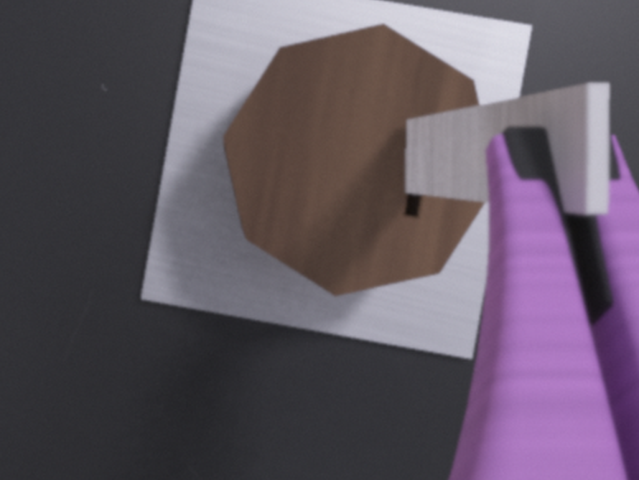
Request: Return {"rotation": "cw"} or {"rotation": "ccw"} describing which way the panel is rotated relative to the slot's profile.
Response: {"rotation": "ccw"}

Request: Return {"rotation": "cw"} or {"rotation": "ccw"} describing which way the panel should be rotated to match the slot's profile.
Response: {"rotation": "cw"}

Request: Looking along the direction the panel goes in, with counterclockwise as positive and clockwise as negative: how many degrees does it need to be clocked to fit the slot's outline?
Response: -10.0°

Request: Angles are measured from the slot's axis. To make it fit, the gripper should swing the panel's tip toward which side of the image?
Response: Right

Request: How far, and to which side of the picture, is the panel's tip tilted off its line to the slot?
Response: 2.4° to the left

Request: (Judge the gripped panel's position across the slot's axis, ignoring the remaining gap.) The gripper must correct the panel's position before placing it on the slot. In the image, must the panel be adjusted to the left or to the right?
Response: To the right

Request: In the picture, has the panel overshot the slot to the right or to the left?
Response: It has overshot to the left.

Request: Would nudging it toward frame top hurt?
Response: Yes

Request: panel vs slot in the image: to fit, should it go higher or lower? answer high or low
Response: low
